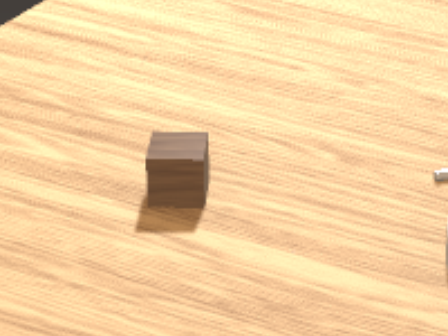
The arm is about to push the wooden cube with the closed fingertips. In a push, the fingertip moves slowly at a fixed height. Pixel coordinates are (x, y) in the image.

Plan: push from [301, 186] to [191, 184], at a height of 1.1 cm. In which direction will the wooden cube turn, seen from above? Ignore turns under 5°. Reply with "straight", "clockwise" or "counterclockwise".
clockwise

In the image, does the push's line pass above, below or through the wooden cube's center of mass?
Below it

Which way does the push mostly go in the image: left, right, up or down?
left
